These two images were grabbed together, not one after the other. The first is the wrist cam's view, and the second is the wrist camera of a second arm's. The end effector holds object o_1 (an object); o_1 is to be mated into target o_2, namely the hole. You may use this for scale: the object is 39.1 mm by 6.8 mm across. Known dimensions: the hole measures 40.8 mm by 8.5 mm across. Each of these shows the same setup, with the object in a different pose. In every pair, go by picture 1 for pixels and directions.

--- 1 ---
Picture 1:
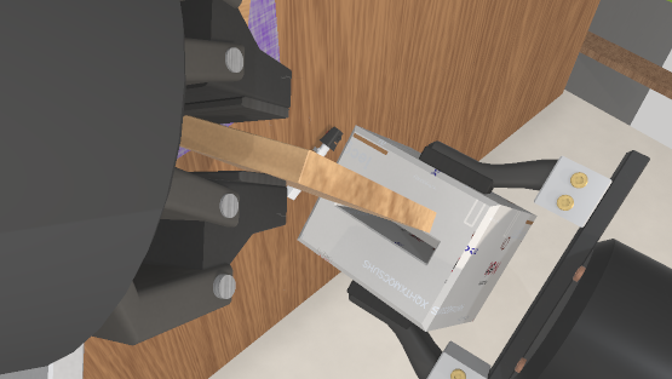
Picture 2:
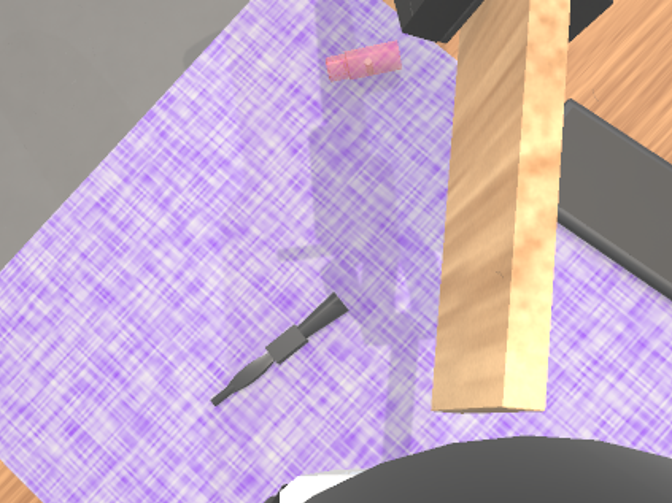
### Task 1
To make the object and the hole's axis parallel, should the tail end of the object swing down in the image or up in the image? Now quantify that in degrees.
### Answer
down, 4°
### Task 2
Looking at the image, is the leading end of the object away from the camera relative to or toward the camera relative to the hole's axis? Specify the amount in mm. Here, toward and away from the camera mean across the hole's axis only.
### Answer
toward, 1.8 mm
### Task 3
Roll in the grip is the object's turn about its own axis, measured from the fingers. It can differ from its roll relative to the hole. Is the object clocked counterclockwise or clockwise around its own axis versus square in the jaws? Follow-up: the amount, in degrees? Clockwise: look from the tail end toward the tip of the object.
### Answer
clockwise, 15°
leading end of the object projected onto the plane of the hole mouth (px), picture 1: (391, 208)
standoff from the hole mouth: 10.1 mm

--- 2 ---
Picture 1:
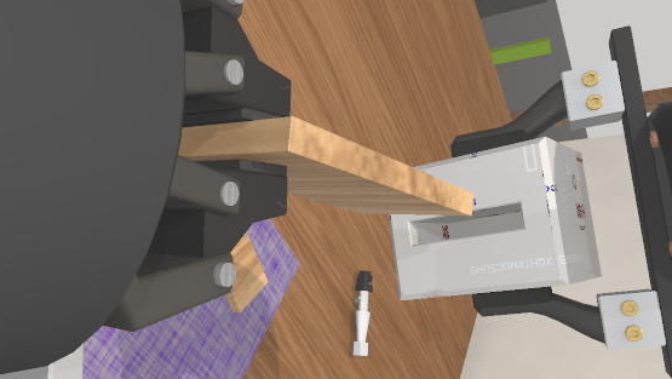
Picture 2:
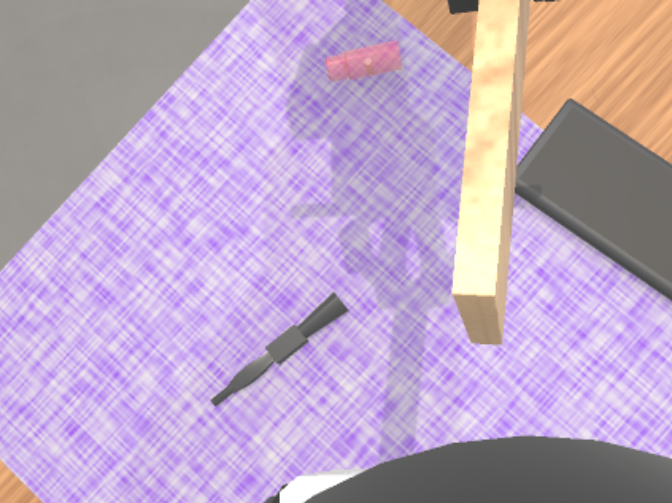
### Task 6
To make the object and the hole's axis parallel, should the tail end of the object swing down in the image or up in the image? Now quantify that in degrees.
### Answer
down, 6°
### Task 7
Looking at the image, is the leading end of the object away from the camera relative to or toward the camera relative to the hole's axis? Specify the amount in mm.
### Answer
away, 5.8 mm
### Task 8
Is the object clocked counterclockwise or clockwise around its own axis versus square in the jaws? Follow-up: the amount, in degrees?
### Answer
0°
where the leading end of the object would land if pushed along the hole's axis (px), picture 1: (448, 207)
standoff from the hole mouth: 26.8 mm
